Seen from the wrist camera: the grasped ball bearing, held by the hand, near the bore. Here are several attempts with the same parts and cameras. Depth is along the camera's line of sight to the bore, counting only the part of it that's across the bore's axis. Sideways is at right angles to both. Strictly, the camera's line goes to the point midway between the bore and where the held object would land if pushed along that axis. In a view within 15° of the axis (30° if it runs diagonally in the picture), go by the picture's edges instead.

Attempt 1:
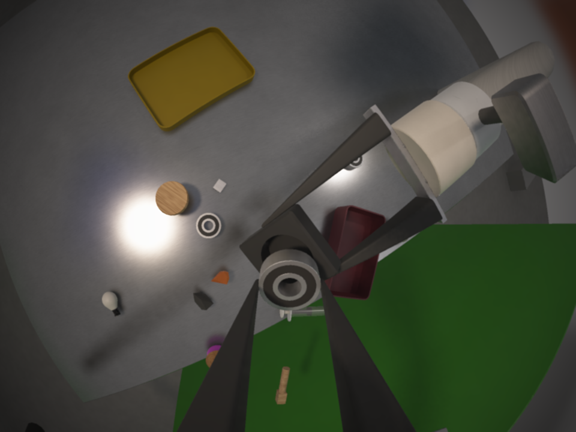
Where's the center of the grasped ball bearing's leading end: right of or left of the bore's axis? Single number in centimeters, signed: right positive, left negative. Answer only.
0.75

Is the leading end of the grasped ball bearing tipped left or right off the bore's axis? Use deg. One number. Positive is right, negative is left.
-17

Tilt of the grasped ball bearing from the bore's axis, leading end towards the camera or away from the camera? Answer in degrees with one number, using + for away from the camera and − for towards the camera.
11
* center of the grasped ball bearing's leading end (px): [289, 274]

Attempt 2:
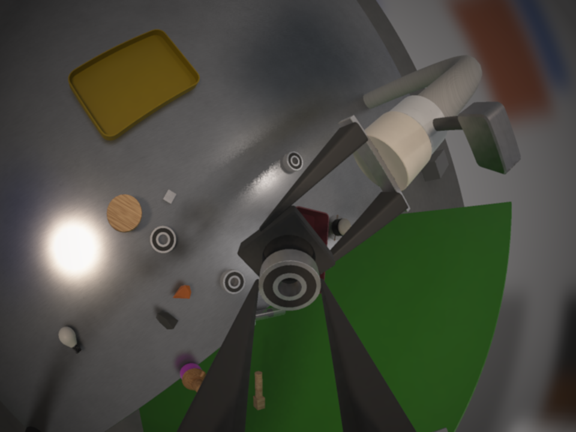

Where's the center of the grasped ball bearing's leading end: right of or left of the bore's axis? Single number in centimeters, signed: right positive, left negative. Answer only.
0.00

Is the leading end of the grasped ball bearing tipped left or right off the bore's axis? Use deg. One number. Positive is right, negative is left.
0

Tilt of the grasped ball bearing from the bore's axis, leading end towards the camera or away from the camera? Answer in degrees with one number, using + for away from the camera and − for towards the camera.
0
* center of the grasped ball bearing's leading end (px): [289, 274]

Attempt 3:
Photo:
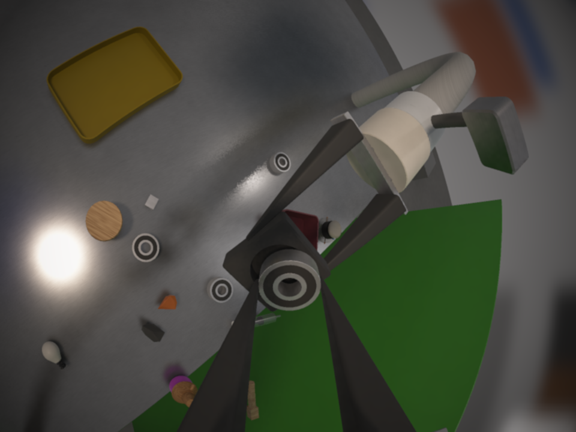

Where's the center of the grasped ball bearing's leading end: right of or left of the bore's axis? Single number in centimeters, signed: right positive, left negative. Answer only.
0.70

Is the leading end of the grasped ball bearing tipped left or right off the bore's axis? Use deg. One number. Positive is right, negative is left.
3

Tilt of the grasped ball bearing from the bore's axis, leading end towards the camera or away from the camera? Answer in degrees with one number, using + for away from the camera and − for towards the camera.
0
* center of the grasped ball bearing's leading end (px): [289, 274]

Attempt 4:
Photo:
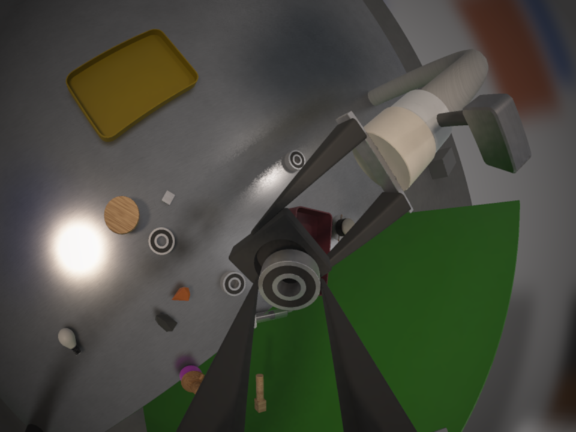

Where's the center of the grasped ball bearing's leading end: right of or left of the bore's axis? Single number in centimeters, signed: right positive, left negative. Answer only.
0.67

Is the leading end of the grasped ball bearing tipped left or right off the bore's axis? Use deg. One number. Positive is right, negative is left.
3

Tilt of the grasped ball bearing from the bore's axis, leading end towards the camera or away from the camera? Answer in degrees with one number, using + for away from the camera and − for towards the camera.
-1
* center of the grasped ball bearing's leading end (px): [290, 274]

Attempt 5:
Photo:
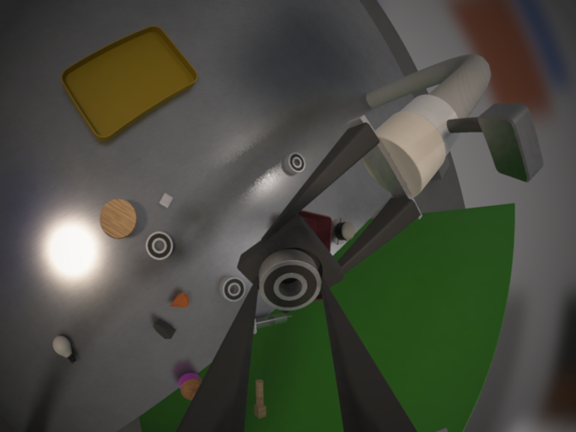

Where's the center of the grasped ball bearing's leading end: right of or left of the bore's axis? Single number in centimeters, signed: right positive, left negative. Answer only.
-0.41

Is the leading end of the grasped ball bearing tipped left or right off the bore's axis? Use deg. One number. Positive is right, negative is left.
-5

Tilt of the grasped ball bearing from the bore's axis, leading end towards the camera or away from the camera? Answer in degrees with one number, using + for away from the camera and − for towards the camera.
0
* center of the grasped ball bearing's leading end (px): [288, 274]

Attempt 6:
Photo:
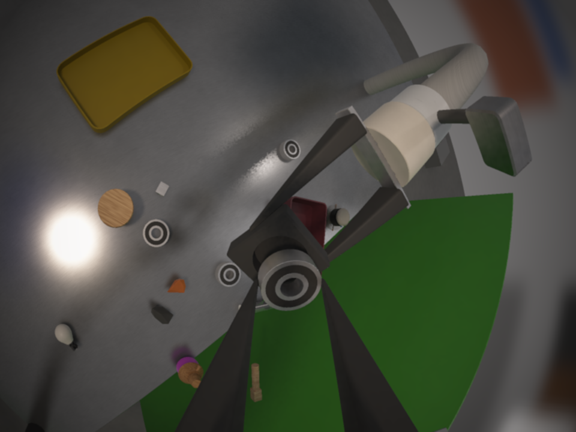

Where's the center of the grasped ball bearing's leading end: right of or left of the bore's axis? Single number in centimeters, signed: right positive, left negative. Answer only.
0.50

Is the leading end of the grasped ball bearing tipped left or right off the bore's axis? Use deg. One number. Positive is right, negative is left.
-11

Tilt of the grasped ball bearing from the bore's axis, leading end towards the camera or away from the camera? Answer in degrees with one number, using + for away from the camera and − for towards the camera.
3
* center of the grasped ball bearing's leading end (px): [287, 274]

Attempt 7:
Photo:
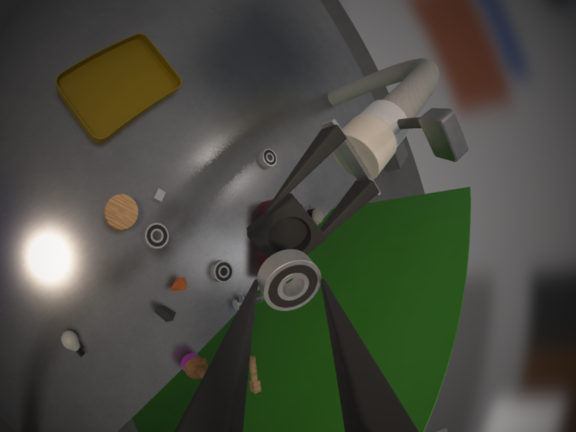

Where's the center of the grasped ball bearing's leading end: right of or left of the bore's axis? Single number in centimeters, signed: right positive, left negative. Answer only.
-1.47

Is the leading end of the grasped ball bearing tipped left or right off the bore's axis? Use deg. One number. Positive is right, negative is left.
-11

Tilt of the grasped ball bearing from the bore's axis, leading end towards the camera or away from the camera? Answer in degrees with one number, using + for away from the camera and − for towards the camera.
-4
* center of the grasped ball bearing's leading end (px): [285, 274]

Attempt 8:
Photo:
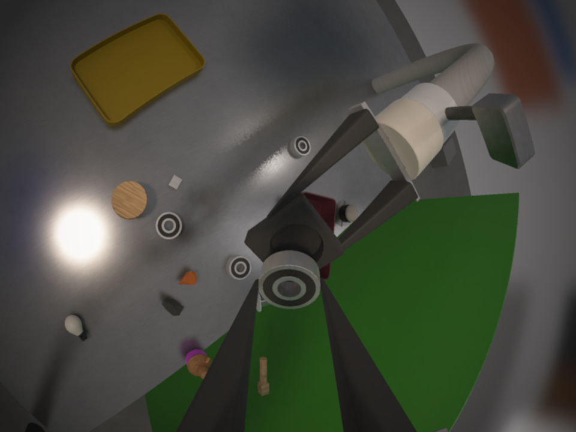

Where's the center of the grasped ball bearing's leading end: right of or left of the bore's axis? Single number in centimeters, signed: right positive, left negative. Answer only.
-0.53

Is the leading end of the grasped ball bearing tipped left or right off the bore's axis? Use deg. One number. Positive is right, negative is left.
2

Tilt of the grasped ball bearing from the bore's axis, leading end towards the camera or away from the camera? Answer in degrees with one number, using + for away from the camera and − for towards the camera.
-4
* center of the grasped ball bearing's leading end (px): [290, 273]
